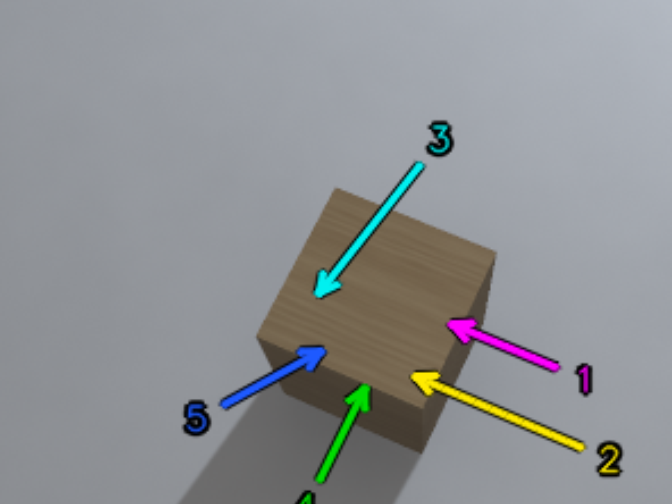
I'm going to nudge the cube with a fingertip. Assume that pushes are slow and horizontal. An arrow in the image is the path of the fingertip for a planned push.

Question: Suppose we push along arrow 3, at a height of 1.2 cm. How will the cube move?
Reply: It slides, and turns counterclockwise by about 50° (seen from above).
